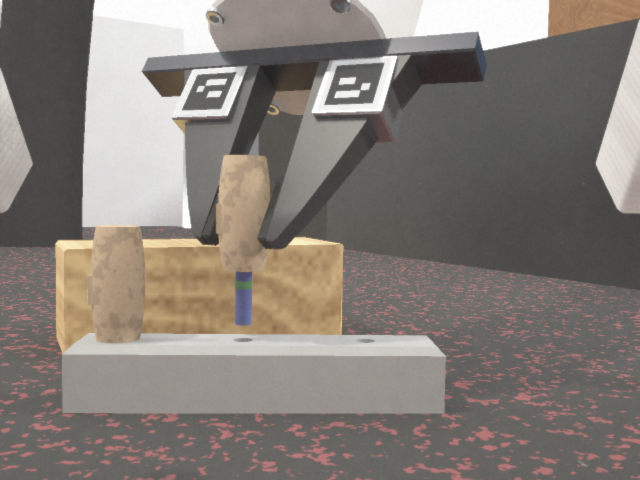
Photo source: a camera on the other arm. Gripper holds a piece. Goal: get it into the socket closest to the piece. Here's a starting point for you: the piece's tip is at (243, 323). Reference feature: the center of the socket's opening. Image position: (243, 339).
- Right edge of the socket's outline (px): (252, 339)
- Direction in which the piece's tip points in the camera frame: [-0.02, 1.00, 0.07]
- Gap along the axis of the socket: 3.7 mm
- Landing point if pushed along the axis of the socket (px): (243, 339)
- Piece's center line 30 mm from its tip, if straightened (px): (244, 191)
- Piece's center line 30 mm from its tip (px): (244, 191)
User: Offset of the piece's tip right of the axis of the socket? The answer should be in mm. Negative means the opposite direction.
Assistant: 0.0
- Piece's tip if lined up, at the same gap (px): (243, 323)
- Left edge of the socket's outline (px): (233, 340)
